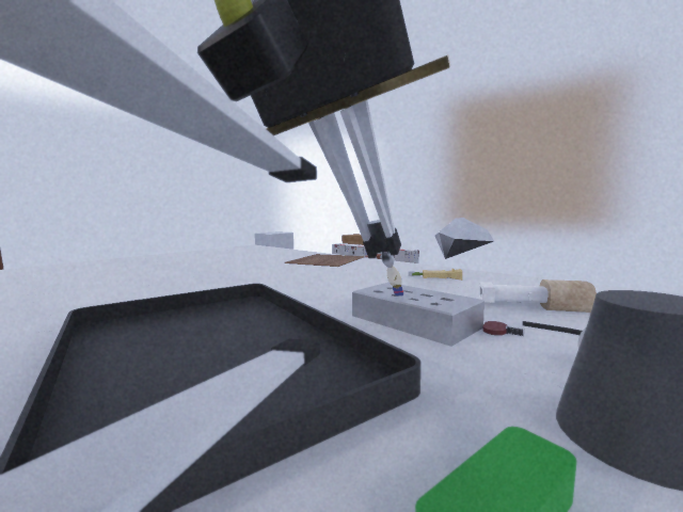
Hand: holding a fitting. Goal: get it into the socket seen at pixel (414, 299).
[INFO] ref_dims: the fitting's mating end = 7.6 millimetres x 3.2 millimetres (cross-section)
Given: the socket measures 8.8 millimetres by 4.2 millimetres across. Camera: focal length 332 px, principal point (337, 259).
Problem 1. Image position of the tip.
(400, 295)
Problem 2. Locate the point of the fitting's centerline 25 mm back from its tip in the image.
(391, 269)
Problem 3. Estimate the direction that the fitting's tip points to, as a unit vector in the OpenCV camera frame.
[0.35, 0.83, 0.43]
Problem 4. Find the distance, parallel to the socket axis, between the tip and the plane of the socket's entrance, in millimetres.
2.1 mm
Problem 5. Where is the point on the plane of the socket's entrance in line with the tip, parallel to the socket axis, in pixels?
(400, 297)
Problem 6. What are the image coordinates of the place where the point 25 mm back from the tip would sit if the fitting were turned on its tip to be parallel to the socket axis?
(400, 264)
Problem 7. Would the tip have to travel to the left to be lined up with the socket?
no
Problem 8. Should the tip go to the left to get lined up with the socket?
no
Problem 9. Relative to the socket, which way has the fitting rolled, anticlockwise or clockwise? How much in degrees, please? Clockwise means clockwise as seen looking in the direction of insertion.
Unclear from this view: probably between 13 degrees anticlockwise and 65 degrees anticlockwise. I'd look again from closer, or from another side.
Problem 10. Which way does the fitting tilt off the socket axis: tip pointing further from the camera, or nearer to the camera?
further
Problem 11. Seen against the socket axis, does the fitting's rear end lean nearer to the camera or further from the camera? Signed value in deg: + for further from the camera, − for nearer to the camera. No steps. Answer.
-22
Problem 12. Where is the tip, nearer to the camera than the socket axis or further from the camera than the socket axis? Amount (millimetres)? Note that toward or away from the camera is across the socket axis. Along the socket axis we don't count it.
Hard to tell from this view: somewhere between 2.0 mm nearer and 11.0 mm further. A closer look or another angle would help.
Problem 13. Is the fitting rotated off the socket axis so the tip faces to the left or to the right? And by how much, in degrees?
15 degrees right
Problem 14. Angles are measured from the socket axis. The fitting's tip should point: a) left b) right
a
